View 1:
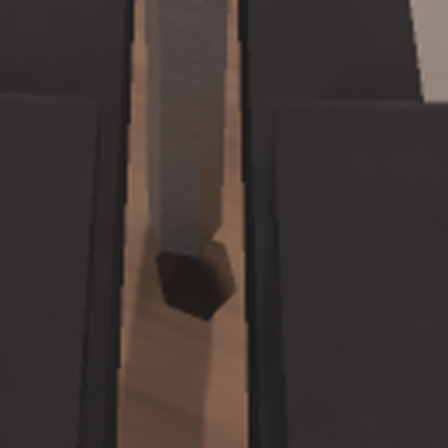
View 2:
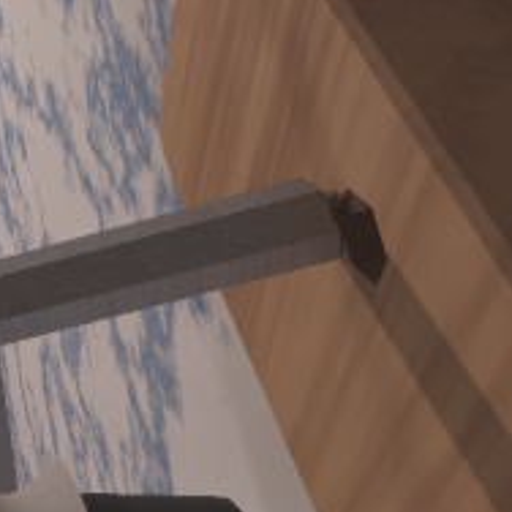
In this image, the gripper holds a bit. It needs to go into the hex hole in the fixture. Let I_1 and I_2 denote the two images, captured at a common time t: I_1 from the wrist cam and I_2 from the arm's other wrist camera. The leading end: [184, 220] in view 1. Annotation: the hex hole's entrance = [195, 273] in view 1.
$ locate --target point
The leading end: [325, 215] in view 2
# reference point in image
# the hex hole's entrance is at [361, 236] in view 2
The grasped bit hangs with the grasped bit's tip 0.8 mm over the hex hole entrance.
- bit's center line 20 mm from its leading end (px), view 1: [185, 99]
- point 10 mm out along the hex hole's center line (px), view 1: [213, 210]
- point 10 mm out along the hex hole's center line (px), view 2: [237, 250]
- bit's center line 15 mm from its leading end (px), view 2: [155, 260]
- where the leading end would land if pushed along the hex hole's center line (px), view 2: [335, 214]
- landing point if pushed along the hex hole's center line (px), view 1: [183, 225]

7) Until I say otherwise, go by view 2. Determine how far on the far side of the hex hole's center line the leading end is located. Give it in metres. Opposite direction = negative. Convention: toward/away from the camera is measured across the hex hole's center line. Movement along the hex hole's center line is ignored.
0.004

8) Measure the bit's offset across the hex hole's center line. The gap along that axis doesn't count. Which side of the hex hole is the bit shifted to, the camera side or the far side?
The far side, 4 mm.

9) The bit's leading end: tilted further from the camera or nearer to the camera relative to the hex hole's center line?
nearer

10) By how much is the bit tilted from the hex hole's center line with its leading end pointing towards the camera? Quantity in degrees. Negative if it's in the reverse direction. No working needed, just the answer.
4

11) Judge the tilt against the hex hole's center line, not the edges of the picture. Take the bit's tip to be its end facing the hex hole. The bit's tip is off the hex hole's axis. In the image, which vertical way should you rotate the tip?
Down

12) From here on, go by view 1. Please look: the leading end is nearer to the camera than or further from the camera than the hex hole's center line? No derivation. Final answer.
further

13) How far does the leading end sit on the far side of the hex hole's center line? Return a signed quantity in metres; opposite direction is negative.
0.004
